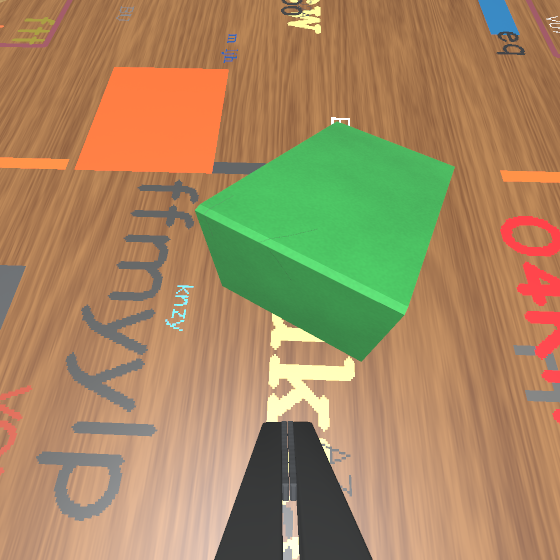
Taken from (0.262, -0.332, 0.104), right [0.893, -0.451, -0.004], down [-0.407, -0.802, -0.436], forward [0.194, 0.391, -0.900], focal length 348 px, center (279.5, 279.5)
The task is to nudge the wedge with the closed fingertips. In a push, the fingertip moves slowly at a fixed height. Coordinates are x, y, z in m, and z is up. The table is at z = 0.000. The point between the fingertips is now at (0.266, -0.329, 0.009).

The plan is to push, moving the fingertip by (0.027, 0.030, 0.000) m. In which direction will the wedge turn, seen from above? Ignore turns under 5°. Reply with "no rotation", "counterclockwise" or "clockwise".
no rotation
